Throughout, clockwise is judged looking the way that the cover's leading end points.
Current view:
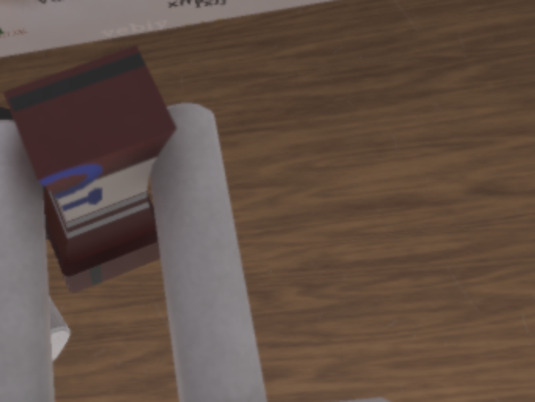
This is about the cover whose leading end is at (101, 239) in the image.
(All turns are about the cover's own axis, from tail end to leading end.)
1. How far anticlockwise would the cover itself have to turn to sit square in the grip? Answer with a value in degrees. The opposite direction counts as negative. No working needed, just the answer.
-17
